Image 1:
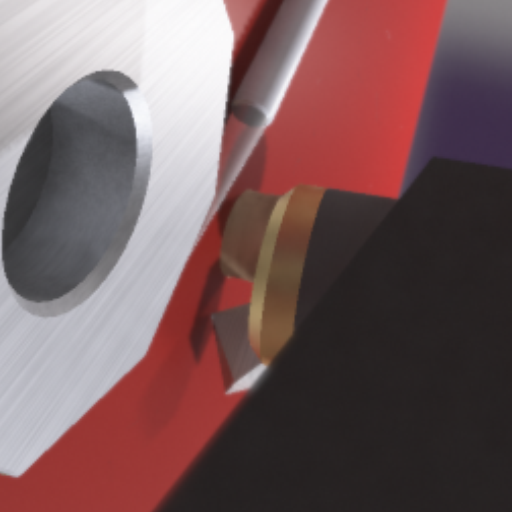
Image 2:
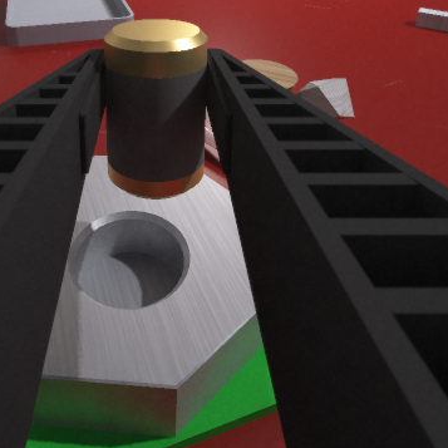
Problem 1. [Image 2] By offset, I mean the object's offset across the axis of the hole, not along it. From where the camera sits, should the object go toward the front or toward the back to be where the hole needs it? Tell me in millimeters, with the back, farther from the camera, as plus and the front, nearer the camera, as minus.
-1.9 mm
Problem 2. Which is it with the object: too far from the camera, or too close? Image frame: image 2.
Too far from the camera, 1.9 mm.
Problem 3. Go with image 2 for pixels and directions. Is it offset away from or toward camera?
Away
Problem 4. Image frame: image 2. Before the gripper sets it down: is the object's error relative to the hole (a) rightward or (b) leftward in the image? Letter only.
a
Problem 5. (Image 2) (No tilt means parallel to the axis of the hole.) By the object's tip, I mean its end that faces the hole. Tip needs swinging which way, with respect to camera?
Away from the camera.
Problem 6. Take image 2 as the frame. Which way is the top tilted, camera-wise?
Away from the camera.
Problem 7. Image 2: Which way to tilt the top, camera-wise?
Toward the camera.
